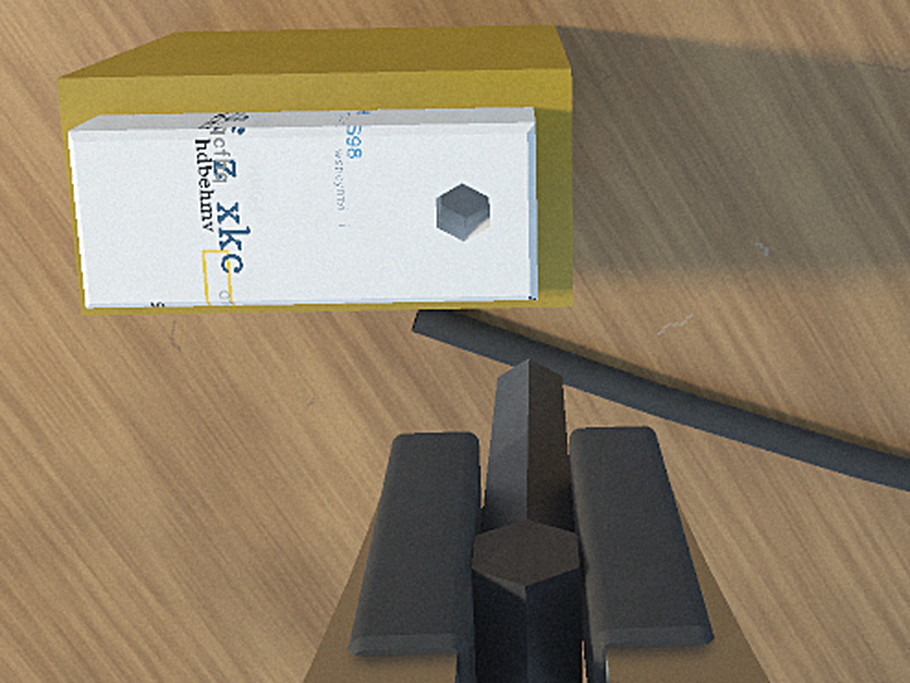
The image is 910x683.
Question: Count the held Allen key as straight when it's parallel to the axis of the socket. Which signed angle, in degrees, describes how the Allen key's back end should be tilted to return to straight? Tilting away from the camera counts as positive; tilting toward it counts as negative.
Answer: +9°

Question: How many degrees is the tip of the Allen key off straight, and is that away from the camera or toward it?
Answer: 9°, away from the camera

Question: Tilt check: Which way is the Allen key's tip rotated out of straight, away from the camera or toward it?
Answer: The tip is rotated 9° away from the camera.

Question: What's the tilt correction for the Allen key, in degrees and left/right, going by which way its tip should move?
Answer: 2° left

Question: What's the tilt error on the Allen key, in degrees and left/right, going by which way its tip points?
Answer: 2° right

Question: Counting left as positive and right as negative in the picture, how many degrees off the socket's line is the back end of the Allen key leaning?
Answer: 2°

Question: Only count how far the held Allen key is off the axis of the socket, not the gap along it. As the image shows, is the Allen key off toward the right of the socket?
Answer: Yes

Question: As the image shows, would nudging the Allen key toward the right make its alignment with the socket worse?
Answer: Yes

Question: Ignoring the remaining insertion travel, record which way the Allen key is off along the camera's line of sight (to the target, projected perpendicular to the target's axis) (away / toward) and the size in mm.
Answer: Away, 10.5 mm

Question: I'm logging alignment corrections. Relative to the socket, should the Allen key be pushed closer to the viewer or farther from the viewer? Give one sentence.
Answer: It should be pushed closer to the viewer.

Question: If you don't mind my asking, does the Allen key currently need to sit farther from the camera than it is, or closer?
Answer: closer
